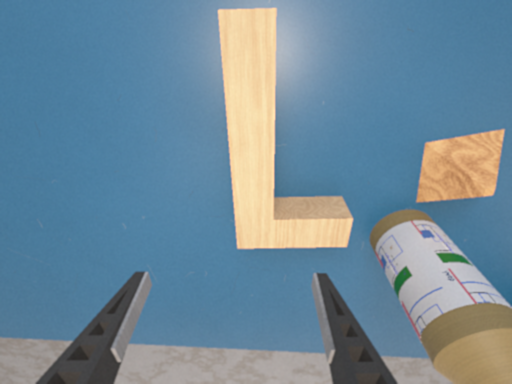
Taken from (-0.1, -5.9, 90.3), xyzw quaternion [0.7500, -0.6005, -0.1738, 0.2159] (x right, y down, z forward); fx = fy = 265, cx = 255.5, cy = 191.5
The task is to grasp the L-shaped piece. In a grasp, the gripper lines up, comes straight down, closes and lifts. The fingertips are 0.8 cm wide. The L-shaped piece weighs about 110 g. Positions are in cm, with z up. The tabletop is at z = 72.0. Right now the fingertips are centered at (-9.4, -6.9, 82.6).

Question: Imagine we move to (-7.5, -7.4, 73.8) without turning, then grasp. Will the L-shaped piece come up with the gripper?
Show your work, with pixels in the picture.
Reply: Open fingertips: (201, 156) and (304, 157)
Their height above the table: 1.8 cm
Way in: clear.
The fingers overlap it by 1.2 cm from their tips.
Width at the pads: 2.7 cm
Once gripped, the pads press on it head-on.
Weight: about 110 g
Center of mass: (269, 171), 1.6 cm horizontally from the middle of where it's gripped
The pads can hold that.
Answer: Yes.

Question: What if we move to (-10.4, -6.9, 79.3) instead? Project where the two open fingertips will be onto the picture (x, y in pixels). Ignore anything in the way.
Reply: (169, 244) and (295, 245)

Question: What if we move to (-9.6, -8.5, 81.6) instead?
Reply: (191, 271) and (338, 272)

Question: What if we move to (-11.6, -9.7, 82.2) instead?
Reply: (208, 310) and (348, 311)

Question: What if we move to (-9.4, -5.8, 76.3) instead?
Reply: (165, 195) and (277, 195)
